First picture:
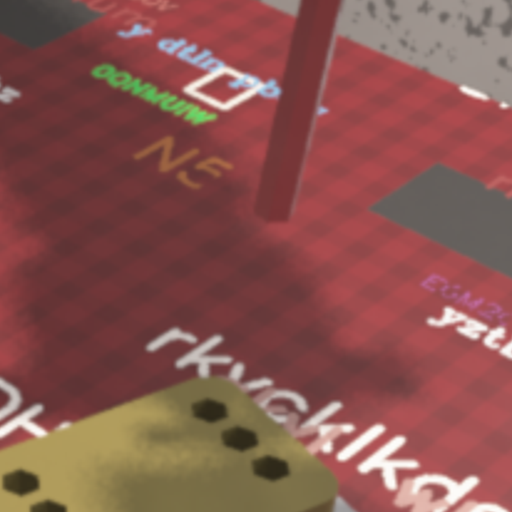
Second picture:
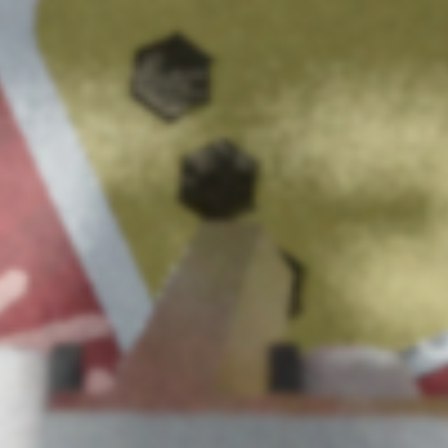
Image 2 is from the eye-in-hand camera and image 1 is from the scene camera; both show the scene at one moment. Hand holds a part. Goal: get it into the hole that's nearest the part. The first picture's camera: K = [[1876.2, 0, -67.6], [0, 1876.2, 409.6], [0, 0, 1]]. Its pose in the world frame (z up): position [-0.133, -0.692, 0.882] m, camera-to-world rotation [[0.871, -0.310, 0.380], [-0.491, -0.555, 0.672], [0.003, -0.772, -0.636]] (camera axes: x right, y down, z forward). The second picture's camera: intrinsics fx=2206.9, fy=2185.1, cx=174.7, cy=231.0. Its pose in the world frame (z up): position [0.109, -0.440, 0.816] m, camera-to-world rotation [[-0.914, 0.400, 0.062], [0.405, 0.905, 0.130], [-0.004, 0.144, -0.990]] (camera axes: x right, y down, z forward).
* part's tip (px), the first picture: [273, 213]
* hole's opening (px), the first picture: [239, 438]
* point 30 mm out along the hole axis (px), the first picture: [252, 346]
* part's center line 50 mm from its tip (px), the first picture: [317, 23]
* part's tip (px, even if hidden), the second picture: [231, 273]
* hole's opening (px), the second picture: [219, 183]
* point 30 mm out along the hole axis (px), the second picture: [224, 219]
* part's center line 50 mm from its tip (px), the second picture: [192, 385]
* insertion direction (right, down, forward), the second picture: [0.00, -0.14, 0.99]
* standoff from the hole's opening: 0.070 m
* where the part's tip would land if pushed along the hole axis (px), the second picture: [218, 172]
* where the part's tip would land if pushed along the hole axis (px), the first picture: [241, 441]
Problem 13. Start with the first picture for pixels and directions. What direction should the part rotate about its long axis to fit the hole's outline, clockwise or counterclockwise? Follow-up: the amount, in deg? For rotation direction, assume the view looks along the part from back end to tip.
counterclockwise, 24°
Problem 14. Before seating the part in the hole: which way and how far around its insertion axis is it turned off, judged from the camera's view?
clockwise 24°
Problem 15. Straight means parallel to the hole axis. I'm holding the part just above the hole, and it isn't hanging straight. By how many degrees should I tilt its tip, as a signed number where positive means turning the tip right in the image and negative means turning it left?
4°
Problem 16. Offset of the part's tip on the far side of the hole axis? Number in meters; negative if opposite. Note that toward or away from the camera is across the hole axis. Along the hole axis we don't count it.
-0.001
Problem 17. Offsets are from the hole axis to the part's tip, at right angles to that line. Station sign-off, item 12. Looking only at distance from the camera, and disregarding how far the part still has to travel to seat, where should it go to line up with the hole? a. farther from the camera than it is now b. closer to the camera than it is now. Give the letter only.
a
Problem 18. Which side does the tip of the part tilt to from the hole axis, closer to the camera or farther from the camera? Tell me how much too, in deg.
0°
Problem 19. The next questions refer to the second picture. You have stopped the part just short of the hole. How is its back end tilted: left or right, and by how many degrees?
Left, 4°
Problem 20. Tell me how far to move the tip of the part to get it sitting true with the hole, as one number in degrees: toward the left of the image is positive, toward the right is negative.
4°
